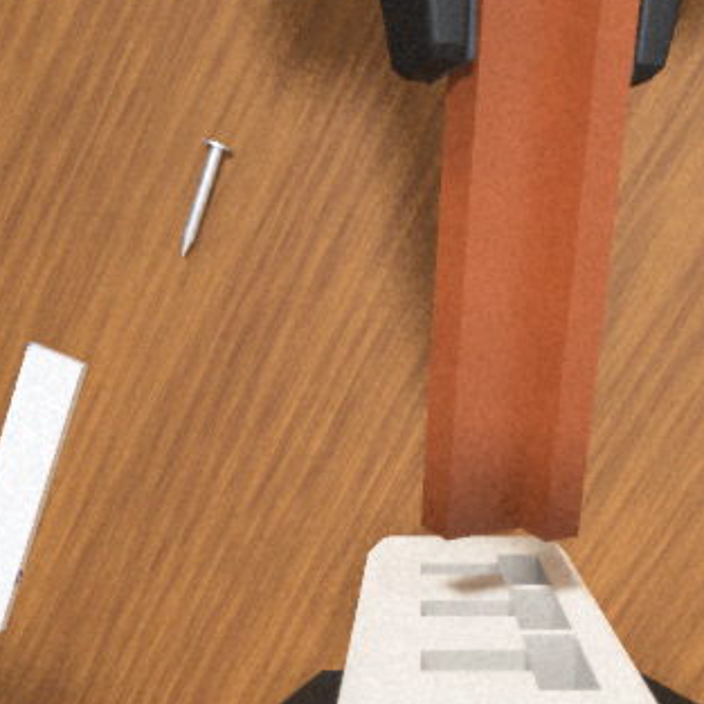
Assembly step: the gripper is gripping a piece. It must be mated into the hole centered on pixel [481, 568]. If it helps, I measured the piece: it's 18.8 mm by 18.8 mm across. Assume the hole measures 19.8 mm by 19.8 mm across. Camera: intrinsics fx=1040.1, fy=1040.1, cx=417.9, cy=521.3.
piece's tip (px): (487, 523)
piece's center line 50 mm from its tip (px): (517, 164)
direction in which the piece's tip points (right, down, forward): [-0.05, 0.94, 0.35]
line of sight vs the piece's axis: 70 deg
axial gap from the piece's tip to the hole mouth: 9.9 mm
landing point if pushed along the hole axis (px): (486, 588)
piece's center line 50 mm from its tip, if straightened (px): (492, 166)
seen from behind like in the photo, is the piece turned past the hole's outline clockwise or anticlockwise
anticlockwise
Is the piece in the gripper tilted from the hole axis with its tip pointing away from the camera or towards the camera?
away
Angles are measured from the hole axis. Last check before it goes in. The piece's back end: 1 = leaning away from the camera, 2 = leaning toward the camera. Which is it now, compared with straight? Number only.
2
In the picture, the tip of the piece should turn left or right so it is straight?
right
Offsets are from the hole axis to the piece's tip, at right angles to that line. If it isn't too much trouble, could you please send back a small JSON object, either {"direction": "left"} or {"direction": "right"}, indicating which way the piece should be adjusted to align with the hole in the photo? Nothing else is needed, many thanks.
{"direction": "left"}
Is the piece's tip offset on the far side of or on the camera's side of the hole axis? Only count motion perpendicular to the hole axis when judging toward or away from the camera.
camera's side
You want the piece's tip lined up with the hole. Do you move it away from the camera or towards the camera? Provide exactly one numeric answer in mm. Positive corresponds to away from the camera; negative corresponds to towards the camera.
12.0
